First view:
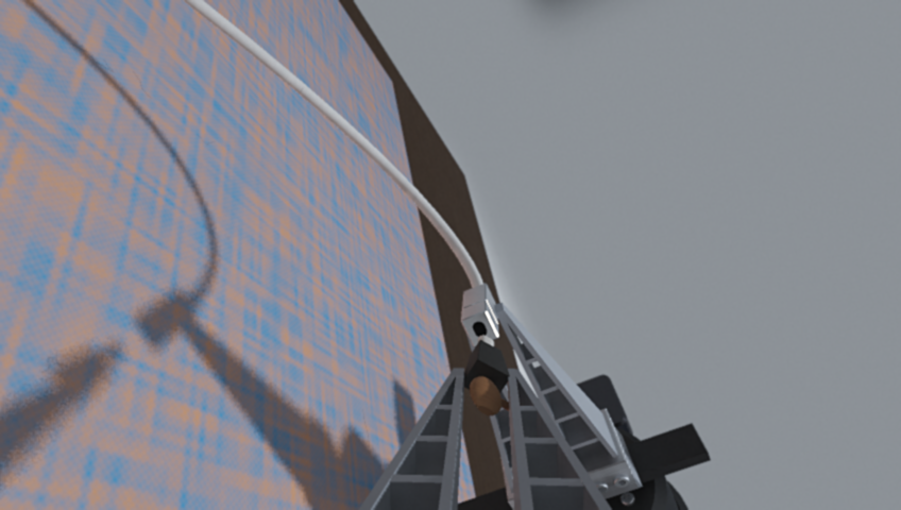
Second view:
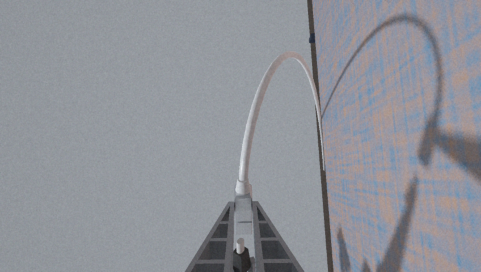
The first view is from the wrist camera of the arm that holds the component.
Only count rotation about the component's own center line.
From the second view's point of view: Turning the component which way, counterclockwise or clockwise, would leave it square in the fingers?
clockwise
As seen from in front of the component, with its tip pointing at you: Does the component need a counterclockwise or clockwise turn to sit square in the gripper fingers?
clockwise
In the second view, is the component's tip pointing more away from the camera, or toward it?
toward
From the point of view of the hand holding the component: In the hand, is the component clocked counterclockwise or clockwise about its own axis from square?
clockwise
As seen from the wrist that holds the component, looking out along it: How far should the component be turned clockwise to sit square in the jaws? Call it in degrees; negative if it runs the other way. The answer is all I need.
-30
